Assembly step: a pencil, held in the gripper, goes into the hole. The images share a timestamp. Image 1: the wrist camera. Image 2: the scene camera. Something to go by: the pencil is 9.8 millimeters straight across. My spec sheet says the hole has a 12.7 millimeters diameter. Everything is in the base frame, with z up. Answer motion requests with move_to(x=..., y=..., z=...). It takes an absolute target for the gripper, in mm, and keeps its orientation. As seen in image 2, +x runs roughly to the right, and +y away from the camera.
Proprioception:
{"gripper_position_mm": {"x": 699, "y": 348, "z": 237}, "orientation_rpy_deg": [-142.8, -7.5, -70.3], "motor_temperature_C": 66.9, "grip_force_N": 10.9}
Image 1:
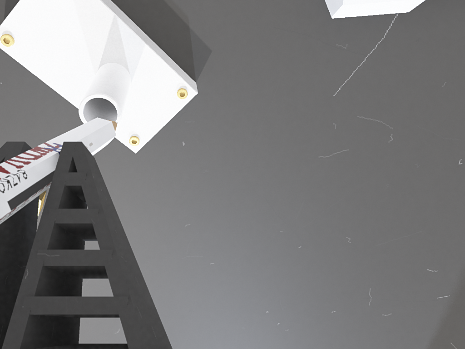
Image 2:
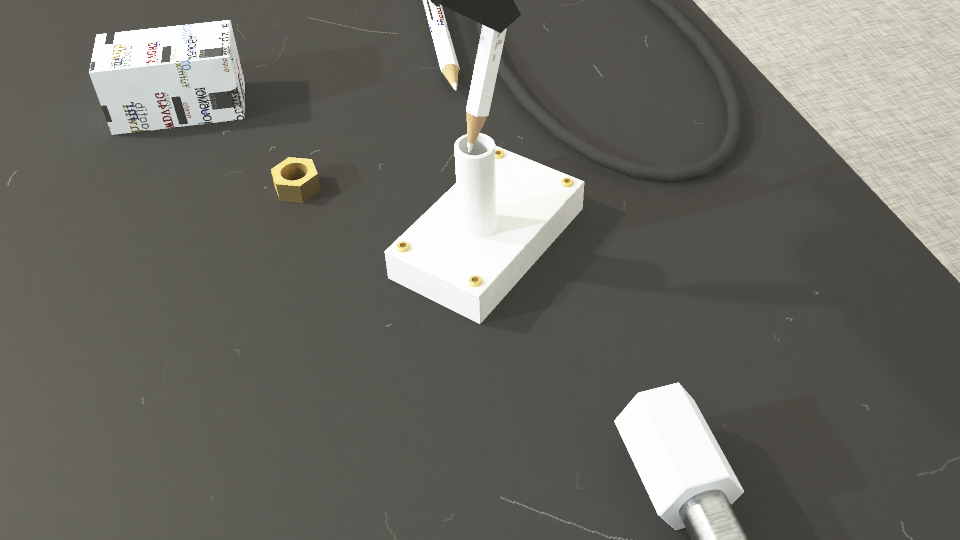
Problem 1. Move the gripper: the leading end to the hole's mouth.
move_to(x=700, y=354, z=235)
